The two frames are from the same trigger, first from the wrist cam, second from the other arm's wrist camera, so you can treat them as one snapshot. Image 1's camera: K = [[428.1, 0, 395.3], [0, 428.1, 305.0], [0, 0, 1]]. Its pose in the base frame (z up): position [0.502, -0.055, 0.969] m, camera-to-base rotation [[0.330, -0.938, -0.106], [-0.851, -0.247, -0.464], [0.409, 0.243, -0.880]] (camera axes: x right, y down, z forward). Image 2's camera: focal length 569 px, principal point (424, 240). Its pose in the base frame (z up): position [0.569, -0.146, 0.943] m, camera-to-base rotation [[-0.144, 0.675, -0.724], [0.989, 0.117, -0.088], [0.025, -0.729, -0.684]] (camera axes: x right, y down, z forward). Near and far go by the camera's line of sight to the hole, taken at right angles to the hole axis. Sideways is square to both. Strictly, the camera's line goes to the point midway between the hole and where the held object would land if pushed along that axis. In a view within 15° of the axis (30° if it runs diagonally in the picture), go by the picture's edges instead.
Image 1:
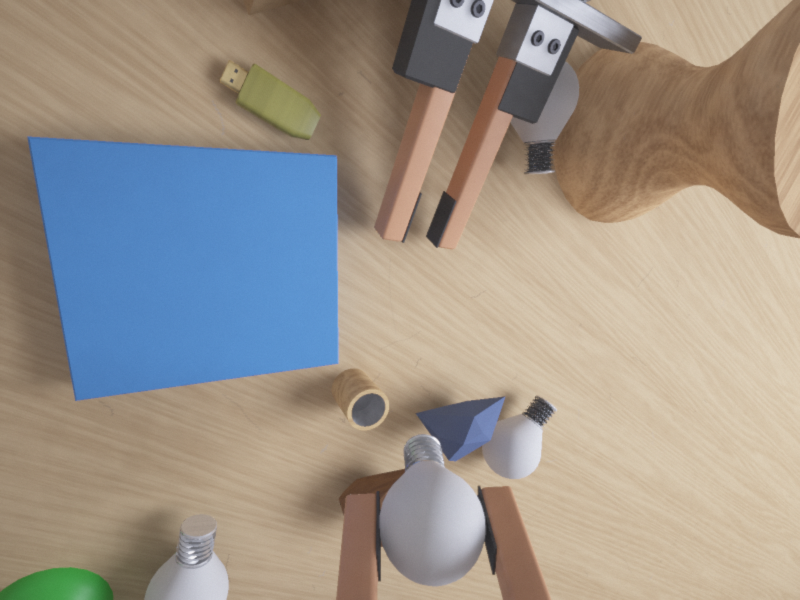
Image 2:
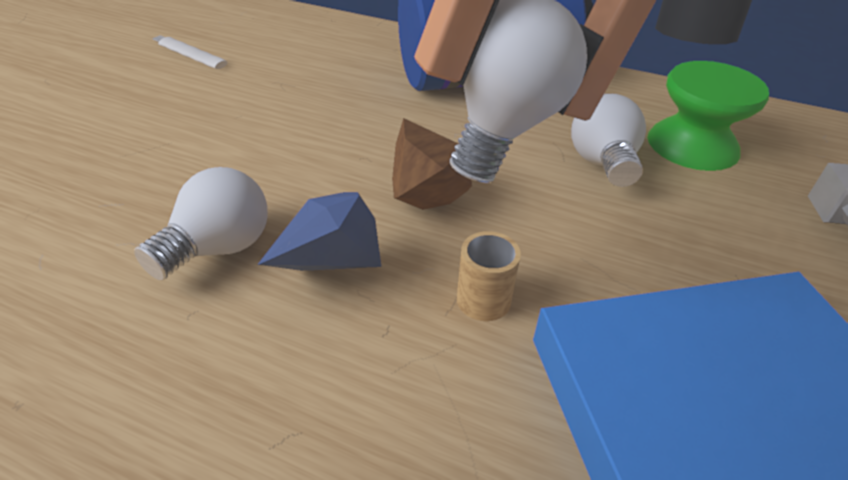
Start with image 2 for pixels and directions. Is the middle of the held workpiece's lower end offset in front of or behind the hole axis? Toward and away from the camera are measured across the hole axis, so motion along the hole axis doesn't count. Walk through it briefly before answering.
Image 2: leading end at (471, 170), hole at (491, 251)
Image 1: leading end at (422, 448), hole at (368, 410)
Let g be the gap along the axis, d the offset away from image 2's camera, and s the offset to the right in image 2
s ≈ -8.7 mm
In image 2 it looks 21.4 mm out along the axis: 0.72 g + 0.69 d + 0.02 s = 21.4
In image 1 it looks 6.8 mm across the axis (right is positive): -0.8 d - 0.6 s = 6.8
Solving: g = 31.9 mm, d = -2.0 mm
=> in front
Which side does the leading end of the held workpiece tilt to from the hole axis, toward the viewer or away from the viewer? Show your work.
If it were straight, the held workpiece would be seen about 54° from end-on
It's seen about 70° from end-on
Its back end leans 70 - 54 = 16° away from the viewer, so its leading end points toward the viewer
=> toward
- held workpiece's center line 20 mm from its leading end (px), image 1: (427, 491)
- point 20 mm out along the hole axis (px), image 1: (387, 434)
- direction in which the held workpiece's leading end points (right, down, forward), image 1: [-0.03, -0.39, 0.92]
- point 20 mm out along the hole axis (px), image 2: (498, 202)
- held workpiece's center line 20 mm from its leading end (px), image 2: (502, 105)
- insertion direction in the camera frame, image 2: [-0.03, 0.73, 0.68]
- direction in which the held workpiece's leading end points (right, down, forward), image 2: [-0.36, 0.80, 0.47]
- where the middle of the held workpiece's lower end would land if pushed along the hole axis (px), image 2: (463, 252)
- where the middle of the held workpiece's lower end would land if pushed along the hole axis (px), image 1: (388, 408)
